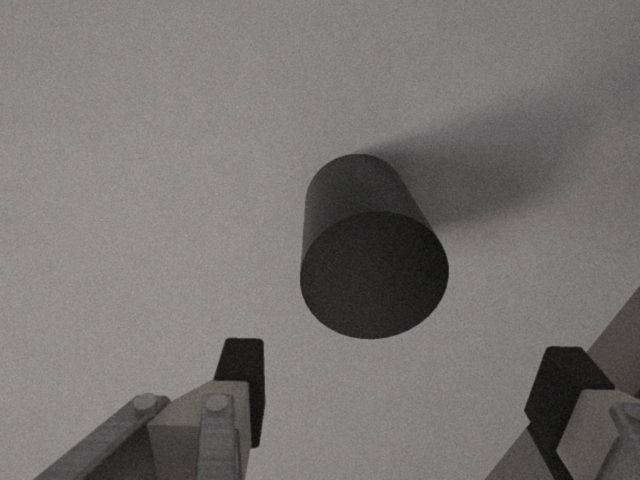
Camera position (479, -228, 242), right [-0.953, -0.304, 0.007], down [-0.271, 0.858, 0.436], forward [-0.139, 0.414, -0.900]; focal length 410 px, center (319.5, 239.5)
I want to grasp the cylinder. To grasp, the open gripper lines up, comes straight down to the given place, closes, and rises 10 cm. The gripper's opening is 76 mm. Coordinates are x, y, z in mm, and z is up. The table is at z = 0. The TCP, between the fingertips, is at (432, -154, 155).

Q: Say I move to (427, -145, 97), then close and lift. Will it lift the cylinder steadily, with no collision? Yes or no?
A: No

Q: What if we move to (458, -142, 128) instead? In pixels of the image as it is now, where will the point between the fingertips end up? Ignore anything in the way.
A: (300, 326)

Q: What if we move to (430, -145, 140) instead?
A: (385, 361)

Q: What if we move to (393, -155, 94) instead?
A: (458, 289)

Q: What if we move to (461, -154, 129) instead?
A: (303, 299)
